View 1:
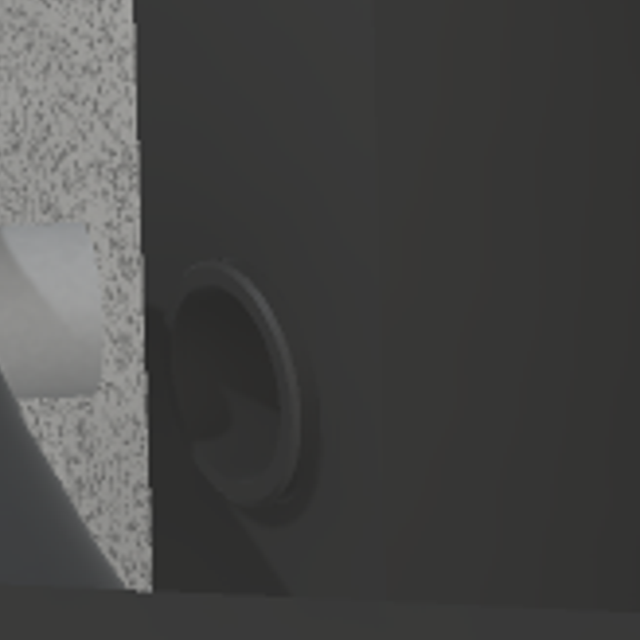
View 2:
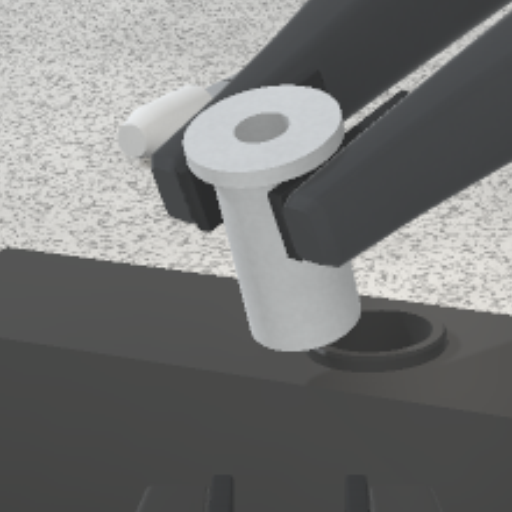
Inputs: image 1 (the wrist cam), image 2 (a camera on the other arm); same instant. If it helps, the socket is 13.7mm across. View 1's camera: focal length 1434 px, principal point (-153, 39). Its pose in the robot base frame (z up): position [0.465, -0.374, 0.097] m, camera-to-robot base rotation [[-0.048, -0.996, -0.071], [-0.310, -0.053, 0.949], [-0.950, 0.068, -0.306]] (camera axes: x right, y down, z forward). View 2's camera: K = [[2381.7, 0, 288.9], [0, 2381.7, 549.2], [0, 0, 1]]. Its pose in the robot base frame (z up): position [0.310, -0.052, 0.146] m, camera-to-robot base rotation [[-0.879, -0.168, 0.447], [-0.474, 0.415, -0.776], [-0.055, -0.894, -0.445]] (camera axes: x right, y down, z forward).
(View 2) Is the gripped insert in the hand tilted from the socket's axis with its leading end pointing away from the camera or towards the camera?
away
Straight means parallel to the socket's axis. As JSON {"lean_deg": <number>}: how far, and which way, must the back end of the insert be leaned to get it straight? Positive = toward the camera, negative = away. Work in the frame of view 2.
{"lean_deg": -14}
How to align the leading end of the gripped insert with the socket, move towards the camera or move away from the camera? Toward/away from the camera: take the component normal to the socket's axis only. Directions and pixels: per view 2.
away
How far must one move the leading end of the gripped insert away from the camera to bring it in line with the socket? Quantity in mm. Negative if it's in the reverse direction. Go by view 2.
8
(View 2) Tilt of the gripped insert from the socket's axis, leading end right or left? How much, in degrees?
8° right
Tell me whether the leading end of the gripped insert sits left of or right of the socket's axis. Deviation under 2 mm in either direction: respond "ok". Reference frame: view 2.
left
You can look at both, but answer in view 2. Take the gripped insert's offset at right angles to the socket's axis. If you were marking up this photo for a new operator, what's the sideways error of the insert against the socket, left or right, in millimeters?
Left, 8 mm
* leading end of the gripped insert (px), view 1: (84, 308)
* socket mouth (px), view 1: (222, 382)
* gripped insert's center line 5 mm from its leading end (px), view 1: (19, 311)
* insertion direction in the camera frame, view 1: [0.95, -0.07, 0.31]
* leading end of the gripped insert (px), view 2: (305, 317)
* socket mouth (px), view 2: (375, 330)
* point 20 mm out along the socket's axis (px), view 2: (368, 168)
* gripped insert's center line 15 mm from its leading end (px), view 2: (280, 208)
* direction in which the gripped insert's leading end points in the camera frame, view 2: [0.19, 0.75, 0.63]
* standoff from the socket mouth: 5 mm
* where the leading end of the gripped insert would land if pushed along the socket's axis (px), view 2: (307, 358)
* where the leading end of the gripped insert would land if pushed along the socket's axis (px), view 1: (144, 300)
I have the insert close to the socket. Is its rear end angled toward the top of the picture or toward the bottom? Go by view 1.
Top
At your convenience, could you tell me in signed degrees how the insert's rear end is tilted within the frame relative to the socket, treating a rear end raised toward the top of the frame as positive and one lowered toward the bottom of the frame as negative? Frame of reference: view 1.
+6°
